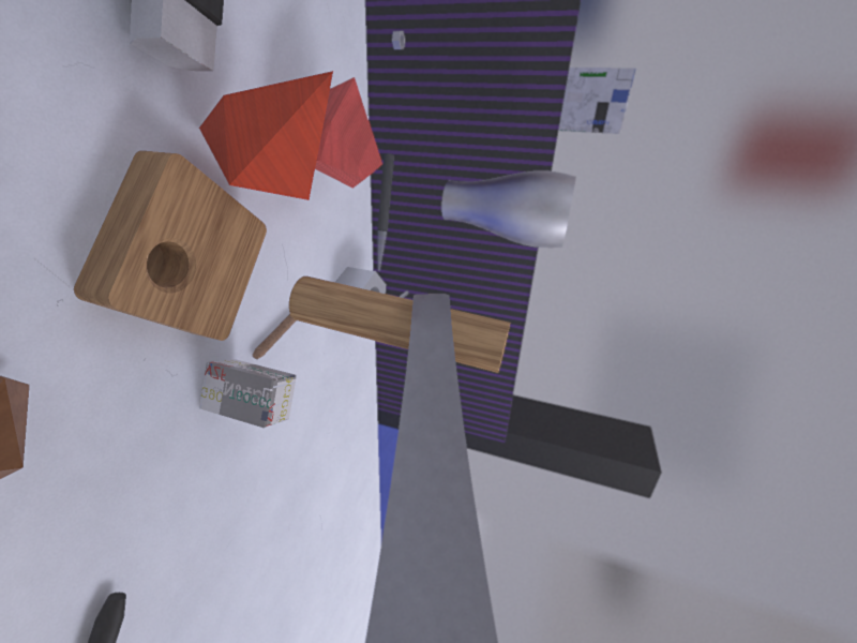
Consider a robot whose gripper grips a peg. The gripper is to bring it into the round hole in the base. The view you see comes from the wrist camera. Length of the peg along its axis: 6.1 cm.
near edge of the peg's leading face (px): (289, 296)

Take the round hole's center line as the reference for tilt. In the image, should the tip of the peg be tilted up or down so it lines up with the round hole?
down

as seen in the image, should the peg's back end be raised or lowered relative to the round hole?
it should be raised.
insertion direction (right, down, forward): [-0.95, -0.18, 0.27]
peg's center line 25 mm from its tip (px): (379, 317)
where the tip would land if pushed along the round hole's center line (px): (189, 276)
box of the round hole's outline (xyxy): [150, 242, 192, 288]

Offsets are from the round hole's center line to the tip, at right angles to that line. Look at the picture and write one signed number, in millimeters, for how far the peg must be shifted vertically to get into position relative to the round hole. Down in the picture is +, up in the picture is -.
-2 mm

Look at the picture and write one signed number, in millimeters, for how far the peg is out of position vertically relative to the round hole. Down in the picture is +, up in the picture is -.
+2 mm
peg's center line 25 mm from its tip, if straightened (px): (378, 312)
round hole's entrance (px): (172, 265)

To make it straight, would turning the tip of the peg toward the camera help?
No
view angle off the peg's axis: 60°
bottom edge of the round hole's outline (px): (168, 288)
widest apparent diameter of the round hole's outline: 46 px
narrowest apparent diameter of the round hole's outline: 42 px

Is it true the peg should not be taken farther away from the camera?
Yes

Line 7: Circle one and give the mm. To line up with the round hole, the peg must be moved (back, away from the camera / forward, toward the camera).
Forward, toward the camera, 7 mm
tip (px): (302, 298)
